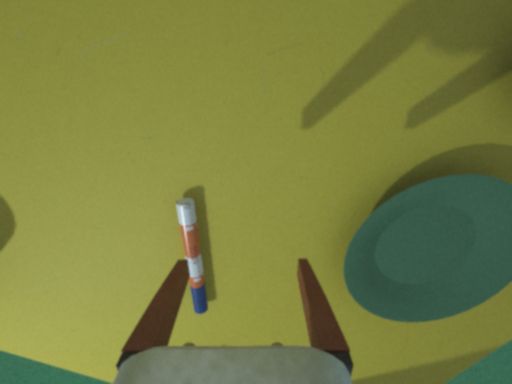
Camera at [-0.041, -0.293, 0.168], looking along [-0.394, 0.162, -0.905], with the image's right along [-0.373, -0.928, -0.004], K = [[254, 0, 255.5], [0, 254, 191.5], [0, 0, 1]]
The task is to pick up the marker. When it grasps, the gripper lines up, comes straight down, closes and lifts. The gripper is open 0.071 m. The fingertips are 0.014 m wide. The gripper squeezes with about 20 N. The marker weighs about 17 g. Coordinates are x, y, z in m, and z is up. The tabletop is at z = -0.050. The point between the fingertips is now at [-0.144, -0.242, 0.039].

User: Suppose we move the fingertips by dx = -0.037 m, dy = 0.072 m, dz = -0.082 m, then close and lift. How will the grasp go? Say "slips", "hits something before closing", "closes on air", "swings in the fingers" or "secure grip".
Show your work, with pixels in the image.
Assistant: Open fingertips: [163, 257] and [231, 257]
Their height above the table: 0.007 m
Way in: clear.
The fingers overlap it by 0.009 m from their tips.
Width at the pads: 0.015 m
Once gripped, the pads press on it head-on.
Weight: about 17 g
Center of mass: [194, 261], 0.004 m horizontally from the middle of where it's gripped
The pads can hold that.
Answer: secure grip

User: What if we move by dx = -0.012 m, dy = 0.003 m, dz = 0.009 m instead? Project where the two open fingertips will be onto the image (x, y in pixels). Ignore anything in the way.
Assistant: [190, 291] and [300, 291]

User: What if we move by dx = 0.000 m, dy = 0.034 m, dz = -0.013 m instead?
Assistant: [151, 268] and [250, 268]

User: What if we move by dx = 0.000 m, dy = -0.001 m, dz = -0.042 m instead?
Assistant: [203, 229] and [291, 229]

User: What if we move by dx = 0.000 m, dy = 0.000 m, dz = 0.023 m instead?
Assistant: [179, 294] and [303, 294]
